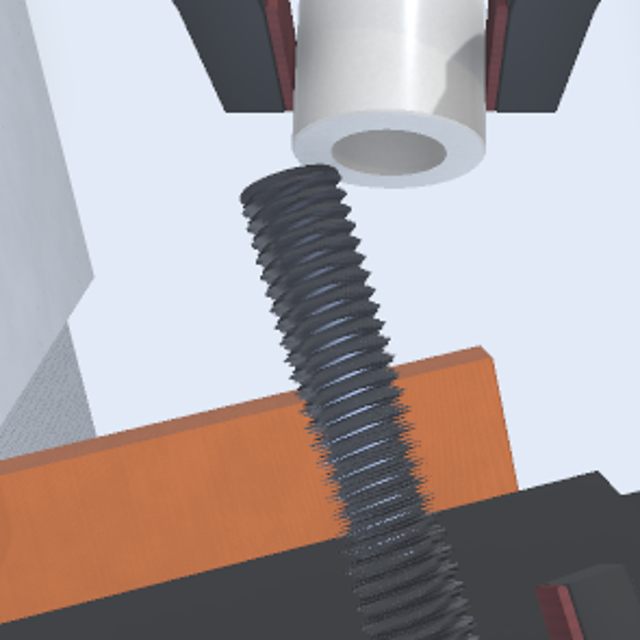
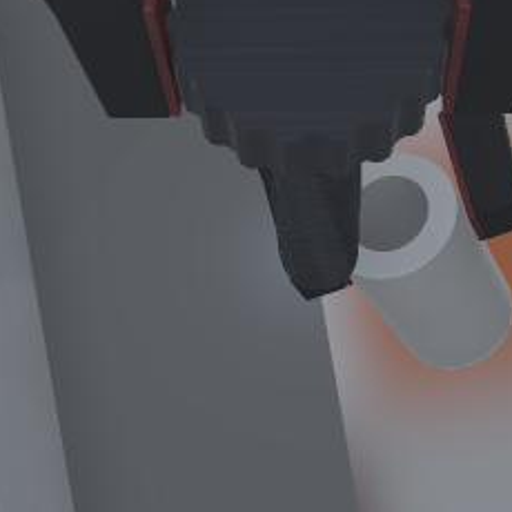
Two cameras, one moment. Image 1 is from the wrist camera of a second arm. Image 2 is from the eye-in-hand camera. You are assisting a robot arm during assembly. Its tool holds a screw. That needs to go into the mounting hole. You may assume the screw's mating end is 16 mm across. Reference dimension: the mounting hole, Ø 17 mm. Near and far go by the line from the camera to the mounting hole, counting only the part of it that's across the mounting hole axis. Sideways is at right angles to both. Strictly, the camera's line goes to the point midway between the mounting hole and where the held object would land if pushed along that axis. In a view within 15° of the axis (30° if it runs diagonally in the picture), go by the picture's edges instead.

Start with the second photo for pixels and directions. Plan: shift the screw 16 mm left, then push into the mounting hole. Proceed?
Not yet. That move goes the wrong way. Tilt the screw's tail end 14° left and 13° away from the camera, pivoting on its tip. Move the screw 16 mm right. Then slide it straight in.
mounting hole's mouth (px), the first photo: [388, 153]
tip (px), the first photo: [288, 182]
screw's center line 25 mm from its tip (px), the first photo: [335, 342]
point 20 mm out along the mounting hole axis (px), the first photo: [386, 284]
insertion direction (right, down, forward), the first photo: [0.01, -0.94, 0.34]
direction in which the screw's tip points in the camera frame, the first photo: [-0.29, -0.93, 0.20]
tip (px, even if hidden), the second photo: [319, 254]
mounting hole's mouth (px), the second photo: [387, 213]
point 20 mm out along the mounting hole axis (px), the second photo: [356, 166]
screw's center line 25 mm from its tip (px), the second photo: [316, 202]
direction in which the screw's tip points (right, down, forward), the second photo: [0.02, 0.38, 0.92]
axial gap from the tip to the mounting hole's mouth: 3 mm
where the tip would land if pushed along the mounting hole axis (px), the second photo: [323, 259]
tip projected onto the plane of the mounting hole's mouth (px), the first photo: [289, 166]
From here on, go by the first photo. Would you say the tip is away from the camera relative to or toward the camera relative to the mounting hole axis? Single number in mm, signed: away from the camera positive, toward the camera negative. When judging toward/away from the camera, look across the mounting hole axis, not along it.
6
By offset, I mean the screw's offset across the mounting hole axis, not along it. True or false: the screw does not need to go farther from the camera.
True
